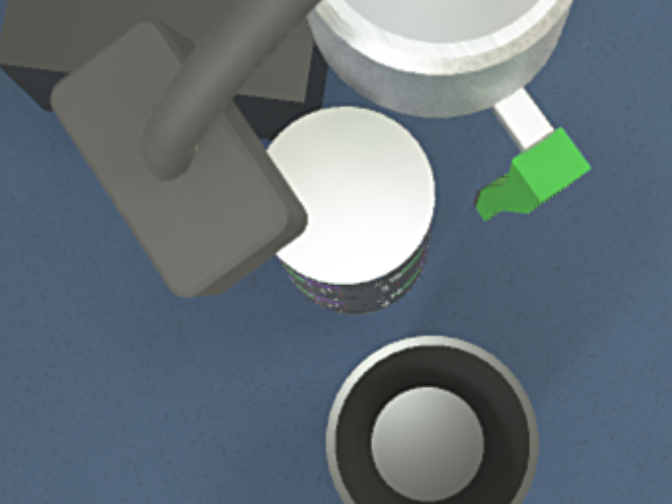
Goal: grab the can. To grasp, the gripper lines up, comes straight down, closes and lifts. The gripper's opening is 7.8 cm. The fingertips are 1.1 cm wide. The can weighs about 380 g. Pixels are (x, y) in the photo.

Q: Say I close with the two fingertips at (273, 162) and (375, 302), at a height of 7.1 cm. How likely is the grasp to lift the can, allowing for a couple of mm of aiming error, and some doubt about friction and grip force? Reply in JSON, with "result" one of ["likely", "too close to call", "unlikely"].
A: {"result": "likely"}
